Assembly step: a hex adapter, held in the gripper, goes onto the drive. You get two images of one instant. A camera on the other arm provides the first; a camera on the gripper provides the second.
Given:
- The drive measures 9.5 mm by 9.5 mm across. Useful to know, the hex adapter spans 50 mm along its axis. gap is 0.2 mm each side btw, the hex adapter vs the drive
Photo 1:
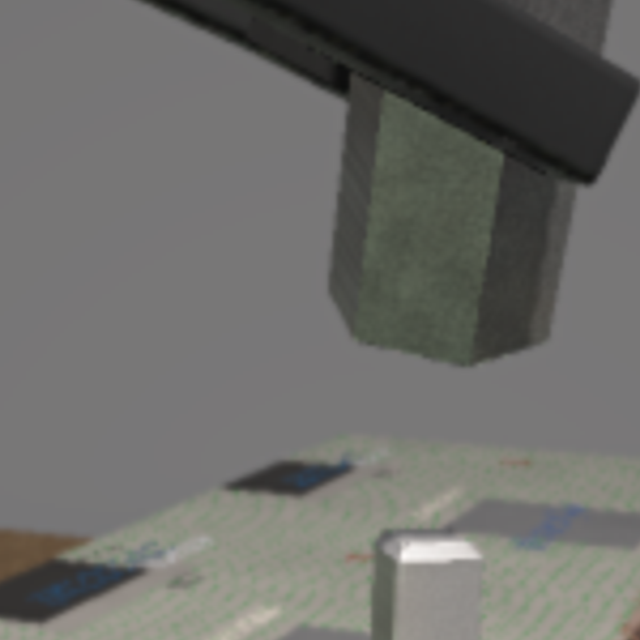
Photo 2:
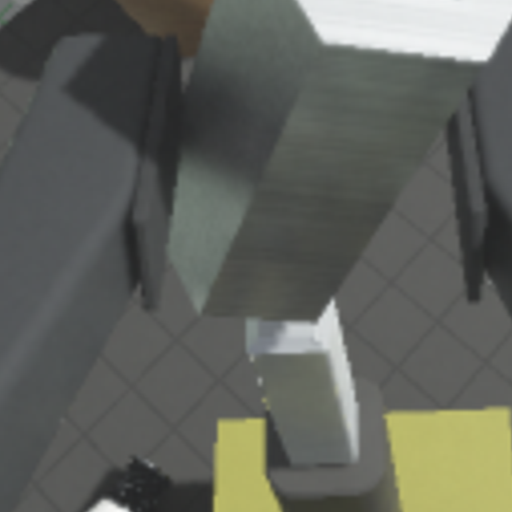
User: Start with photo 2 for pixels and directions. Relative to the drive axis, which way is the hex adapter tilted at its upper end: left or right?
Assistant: Right
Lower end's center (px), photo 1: (436, 317)
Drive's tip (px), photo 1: (428, 536)
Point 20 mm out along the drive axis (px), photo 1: (436, 341)
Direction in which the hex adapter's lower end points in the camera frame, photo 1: [-0.13, 0.81, 0.57]
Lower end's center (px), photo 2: (259, 224)
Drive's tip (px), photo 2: (286, 307)
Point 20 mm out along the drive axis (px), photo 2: (264, 233)
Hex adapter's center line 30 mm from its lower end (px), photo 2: (332, 72)
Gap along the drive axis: 22.3 mm
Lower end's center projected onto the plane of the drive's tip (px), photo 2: (284, 307)
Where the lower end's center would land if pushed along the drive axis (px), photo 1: (428, 535)
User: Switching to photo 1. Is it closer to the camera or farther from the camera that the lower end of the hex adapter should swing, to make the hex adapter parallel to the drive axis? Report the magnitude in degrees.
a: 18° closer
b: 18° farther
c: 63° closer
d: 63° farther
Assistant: a
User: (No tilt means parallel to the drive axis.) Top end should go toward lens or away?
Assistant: away
